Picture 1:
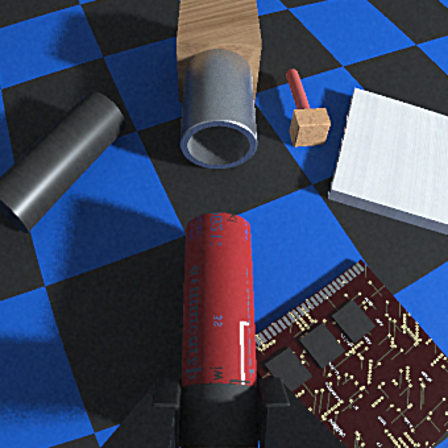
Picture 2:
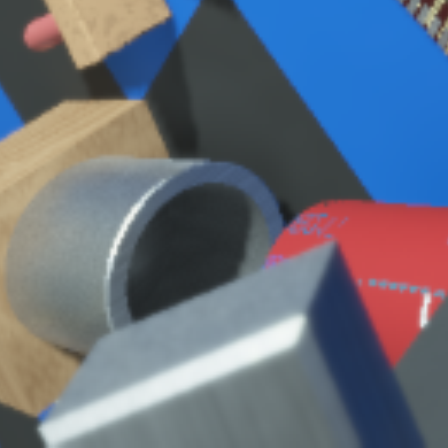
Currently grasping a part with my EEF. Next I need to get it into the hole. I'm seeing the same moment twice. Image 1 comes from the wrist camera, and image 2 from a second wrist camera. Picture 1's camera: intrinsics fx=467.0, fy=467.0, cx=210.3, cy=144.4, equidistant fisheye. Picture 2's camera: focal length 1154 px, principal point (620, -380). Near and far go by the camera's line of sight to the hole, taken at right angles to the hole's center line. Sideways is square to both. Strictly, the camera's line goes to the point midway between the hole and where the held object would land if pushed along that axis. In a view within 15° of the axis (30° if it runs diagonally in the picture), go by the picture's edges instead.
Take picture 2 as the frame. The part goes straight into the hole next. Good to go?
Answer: Yes. It's lined up and straight, so guide it straight in.
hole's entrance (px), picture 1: (218, 146)
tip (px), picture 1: (218, 228)
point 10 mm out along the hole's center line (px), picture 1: (218, 168)
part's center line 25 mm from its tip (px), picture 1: (218, 300)
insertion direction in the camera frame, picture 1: [0.00, -0.77, 0.63]
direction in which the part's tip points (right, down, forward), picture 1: [0.00, -0.78, 0.63]
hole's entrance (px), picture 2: (201, 266)
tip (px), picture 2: (328, 288)
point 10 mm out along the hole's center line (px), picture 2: (234, 272)
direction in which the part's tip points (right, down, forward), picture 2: [-0.71, 0.28, 0.65]
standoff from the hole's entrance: 34.0 mm
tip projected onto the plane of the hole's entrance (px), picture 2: (204, 267)
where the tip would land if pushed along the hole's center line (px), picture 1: (217, 147)
